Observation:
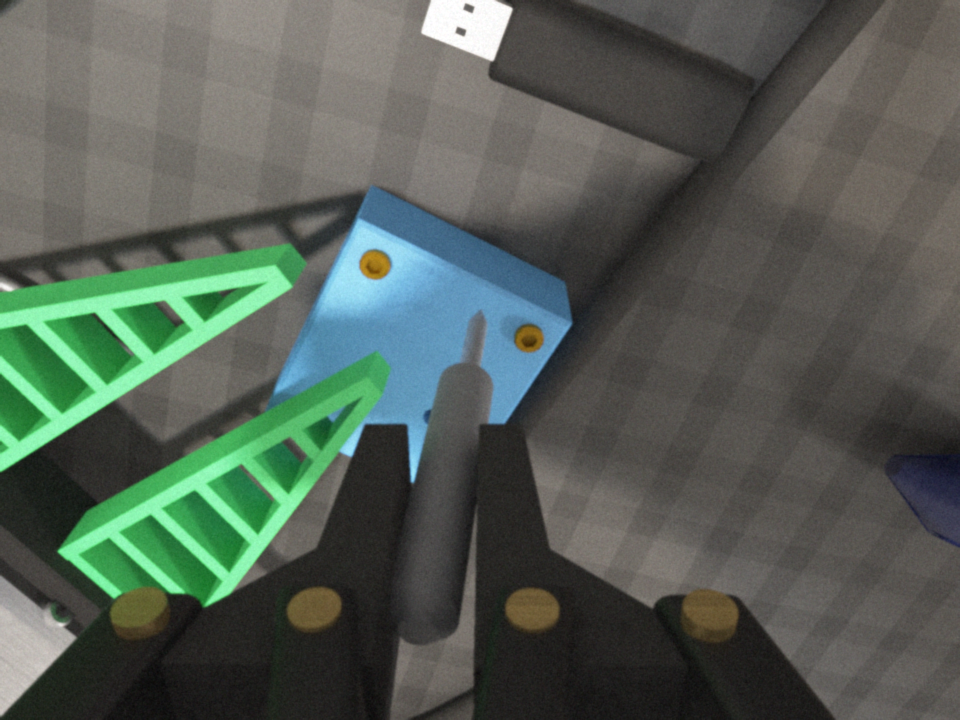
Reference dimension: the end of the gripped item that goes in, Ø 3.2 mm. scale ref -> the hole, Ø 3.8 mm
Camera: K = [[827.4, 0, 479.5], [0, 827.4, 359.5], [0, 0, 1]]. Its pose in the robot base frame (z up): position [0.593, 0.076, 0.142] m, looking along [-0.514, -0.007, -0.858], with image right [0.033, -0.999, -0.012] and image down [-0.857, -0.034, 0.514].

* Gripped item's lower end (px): (480, 310)
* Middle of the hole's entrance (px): (432, 417)
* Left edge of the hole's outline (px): (422, 416)
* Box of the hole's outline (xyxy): [422, 409, 443, 425]
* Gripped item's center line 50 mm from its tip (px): (439, 520)
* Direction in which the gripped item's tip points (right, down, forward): [0.10, -0.53, 0.84]
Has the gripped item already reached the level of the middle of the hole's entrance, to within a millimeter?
No
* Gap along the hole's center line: 3.4 mm
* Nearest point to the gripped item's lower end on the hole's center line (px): (431, 428)
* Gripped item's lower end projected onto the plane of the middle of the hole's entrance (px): (481, 301)
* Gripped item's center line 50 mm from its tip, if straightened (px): (475, 514)
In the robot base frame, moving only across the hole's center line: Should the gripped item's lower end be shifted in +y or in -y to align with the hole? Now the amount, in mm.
+y, 8.0 mm
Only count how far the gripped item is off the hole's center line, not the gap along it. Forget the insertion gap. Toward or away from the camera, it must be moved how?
Away from the camera
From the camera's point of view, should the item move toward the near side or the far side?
Toward the far side.
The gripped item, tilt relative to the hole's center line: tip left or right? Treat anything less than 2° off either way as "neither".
Right
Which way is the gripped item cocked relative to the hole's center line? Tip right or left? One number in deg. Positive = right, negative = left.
5
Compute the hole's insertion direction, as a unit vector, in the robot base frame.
[0.00, 0.00, -1.00]
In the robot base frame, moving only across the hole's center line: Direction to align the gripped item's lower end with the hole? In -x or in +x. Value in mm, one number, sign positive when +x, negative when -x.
-24.3
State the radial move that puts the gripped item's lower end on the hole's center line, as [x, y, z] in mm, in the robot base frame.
[-24.3, 8.0, 0.0]
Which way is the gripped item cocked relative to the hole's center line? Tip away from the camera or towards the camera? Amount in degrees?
Towards, 2°
